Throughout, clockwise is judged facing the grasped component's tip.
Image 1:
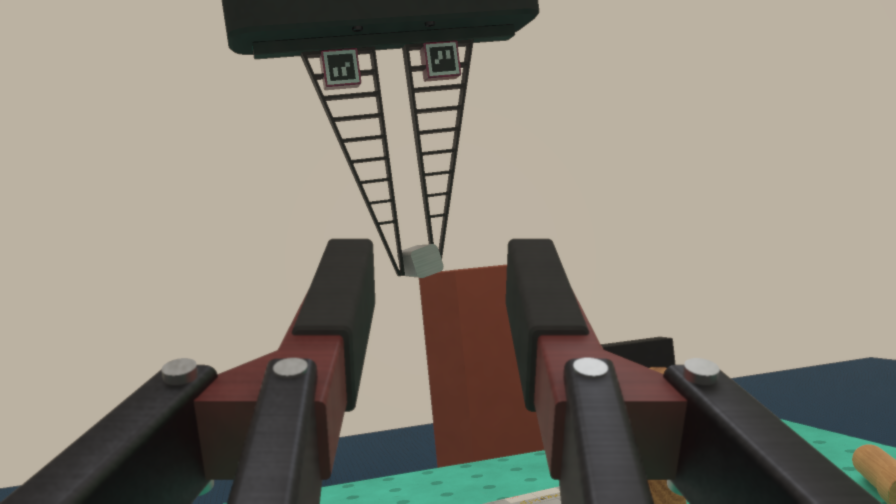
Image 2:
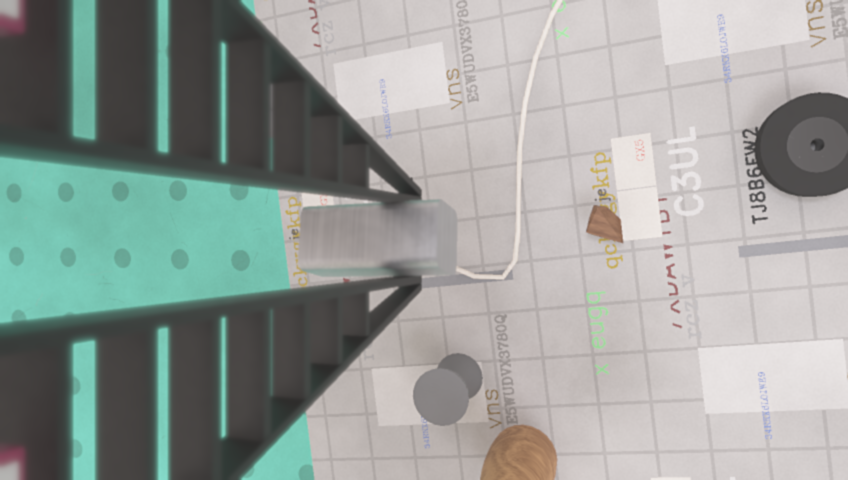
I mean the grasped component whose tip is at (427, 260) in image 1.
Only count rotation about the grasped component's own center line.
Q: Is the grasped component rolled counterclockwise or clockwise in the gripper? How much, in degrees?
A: 11 degrees counterclockwise
